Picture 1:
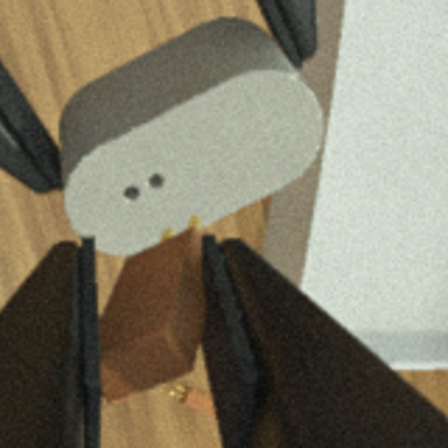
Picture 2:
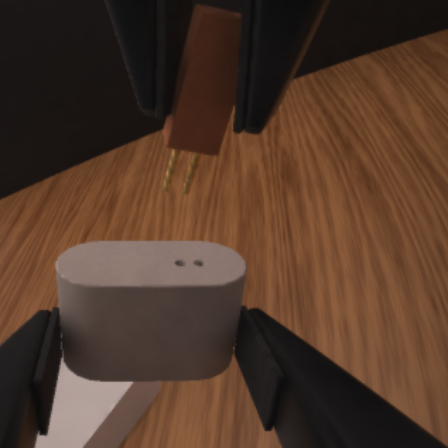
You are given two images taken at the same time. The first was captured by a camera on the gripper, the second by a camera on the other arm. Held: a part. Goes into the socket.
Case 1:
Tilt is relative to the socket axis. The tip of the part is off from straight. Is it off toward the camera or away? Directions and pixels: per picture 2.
away

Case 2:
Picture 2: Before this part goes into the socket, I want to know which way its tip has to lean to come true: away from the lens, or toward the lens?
Toward the lens

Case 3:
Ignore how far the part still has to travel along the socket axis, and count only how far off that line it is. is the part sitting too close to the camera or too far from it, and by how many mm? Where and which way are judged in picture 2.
too close to the camera, 1 mm

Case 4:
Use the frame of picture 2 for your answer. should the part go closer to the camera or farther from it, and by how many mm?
farther from the camera, 1 mm

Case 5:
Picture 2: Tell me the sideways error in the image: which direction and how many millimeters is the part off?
Left, 2 mm

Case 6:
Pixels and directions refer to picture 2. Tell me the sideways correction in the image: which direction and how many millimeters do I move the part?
Right, 2 mm

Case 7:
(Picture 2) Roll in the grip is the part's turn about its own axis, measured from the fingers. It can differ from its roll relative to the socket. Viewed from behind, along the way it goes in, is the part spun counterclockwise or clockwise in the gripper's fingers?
counterclockwise

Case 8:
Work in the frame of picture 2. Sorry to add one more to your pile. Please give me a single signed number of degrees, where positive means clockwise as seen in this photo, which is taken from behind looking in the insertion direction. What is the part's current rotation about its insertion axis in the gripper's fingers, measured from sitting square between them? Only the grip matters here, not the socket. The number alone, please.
-31

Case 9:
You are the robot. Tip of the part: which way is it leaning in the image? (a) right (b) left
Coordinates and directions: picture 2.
b

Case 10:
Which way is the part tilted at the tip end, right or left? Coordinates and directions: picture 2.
Left
